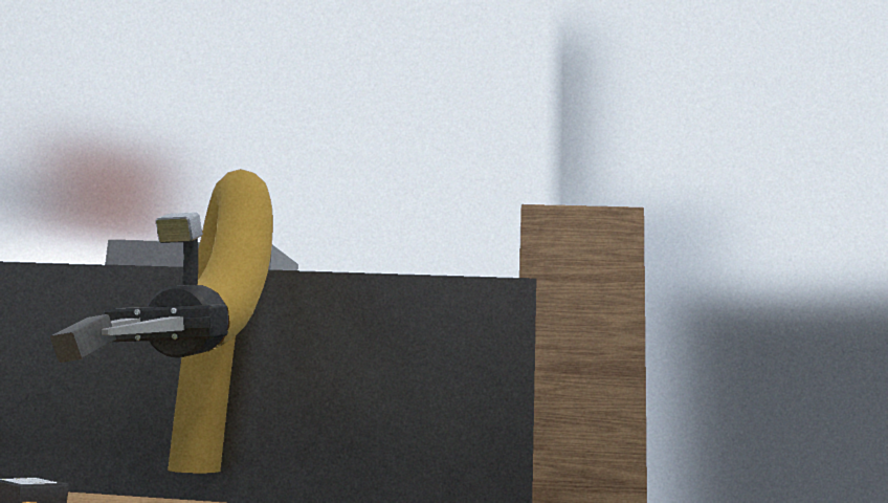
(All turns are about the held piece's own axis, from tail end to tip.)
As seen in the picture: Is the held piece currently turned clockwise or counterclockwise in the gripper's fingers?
Counterclockwise
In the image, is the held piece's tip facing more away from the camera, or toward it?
Toward
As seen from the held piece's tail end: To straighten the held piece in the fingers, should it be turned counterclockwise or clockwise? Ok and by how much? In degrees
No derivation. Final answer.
8° counterclockwise
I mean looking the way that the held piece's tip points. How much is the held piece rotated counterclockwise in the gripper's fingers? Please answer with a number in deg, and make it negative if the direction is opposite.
-8
